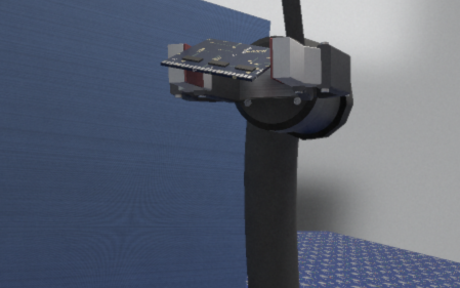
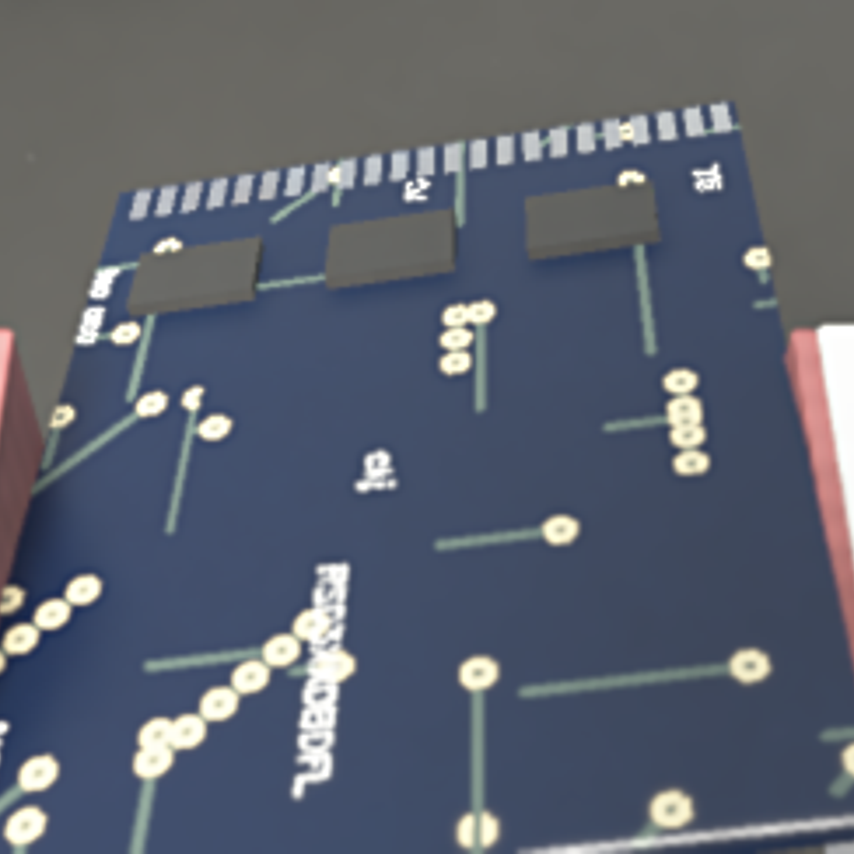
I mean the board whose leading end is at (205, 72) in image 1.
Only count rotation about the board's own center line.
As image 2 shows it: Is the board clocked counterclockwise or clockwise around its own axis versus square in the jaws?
Counterclockwise
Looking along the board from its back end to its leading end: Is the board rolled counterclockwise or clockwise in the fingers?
Counterclockwise
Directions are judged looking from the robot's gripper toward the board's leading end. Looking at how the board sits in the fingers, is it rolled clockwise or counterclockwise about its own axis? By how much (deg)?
12° counterclockwise
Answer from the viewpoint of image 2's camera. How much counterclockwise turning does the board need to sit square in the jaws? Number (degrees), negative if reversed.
-12
